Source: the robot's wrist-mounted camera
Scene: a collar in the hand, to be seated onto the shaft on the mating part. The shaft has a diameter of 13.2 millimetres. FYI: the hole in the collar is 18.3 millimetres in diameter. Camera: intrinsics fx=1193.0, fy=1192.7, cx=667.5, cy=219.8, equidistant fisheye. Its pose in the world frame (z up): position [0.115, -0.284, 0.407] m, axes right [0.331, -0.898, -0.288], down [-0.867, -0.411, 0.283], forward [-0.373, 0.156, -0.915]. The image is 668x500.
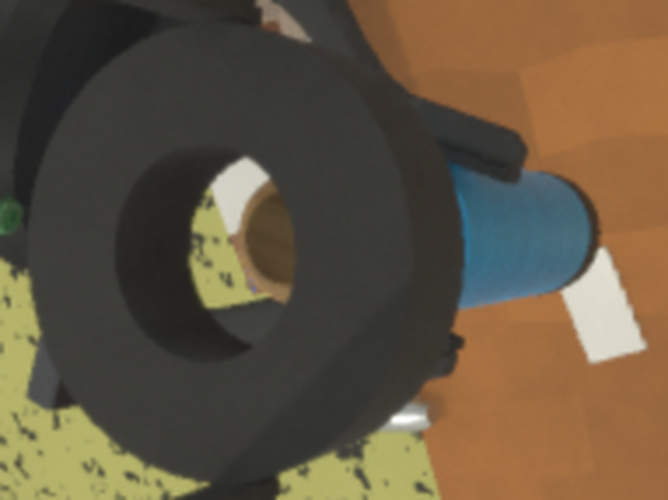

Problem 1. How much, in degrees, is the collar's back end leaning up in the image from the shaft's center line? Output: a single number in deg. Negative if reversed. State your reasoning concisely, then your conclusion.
Leading end at (271, 250)
10 mm back along its center line: (216, 253)
If it were straight, that would be at (216, 253)
The difference has a component of 0.2 px down in the image
At about 11.72 px/mm, that's 0.2 / 11.72 = 0.0 mm
Its back end leans asin(0.0 / 10) = 0° that way
Final answer: 0

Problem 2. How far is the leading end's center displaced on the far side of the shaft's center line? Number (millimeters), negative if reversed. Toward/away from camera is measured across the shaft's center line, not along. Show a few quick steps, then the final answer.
Leading end at (271, 250), shaft at (284, 238)
Gap along the axis ≈ 6.3 mm
Pushed straight on, it lands at (302, 249)
Its miss has a component of 16.7 px closer to the camera
Scale that way ≈ 8.88 px/mm
Offset = 16.7 / 8.88 = 1.9 mm
Final answer: -1.9

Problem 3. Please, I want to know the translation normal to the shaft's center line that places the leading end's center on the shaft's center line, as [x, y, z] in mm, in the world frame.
[0.2, 2.2, -0.1]

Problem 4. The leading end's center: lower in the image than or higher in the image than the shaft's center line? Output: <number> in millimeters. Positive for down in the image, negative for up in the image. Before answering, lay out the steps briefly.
Leading end at (271, 250), shaft at (284, 238)
Gap along the axis ≈ 6.3 mm
Pushed straight on, it lands at (302, 249)
Its miss has a component of 12.1 px down in the image
Scale that way ≈ 10.19 px/mm
Offset = 12.1 / 10.19 = 1.2 mm
Final answer: 1.2

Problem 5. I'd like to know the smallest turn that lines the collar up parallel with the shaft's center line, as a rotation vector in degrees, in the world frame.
[0, 0, 0]

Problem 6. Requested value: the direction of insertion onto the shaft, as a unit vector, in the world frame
[-0.32, 0.00, -0.95]
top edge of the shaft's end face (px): (283, 191)
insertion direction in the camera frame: [0.17, 0.00, 0.99]
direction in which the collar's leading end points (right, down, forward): [0.17, 0.00, 0.99]
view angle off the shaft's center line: 28 deg
